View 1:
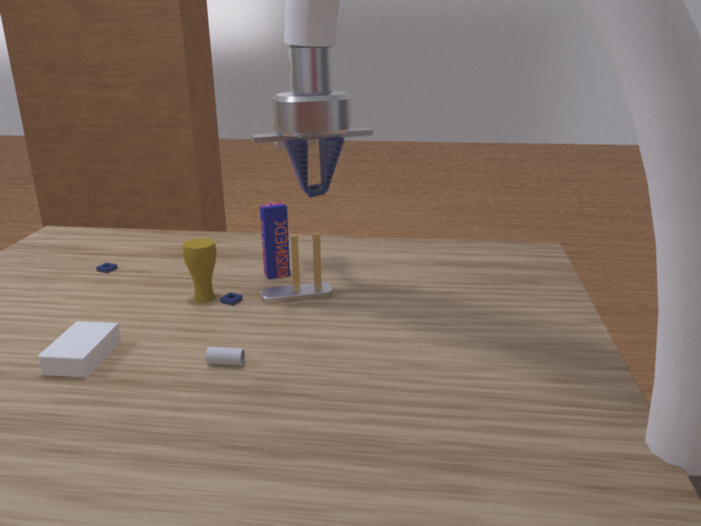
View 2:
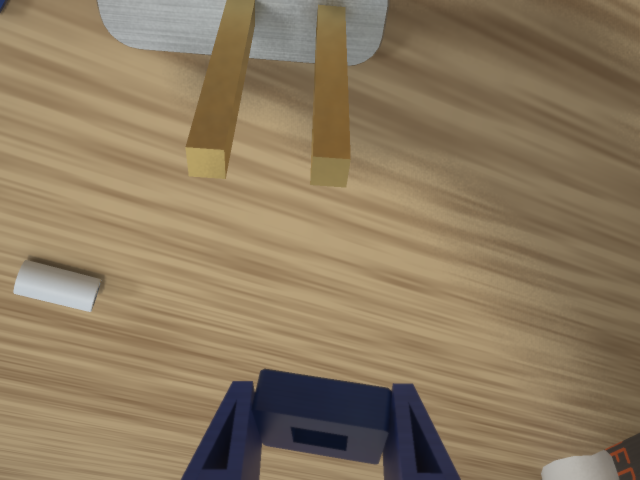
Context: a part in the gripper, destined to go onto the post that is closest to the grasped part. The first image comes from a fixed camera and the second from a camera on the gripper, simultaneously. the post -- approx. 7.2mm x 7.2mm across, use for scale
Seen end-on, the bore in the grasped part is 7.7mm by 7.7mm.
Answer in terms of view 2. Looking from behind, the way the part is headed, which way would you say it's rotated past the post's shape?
Counterclockwise.
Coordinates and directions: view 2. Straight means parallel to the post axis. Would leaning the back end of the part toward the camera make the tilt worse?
No
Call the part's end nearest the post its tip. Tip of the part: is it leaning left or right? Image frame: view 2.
Right.
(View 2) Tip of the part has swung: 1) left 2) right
2
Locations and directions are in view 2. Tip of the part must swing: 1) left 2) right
1
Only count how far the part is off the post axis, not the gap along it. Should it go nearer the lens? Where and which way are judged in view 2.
Yes
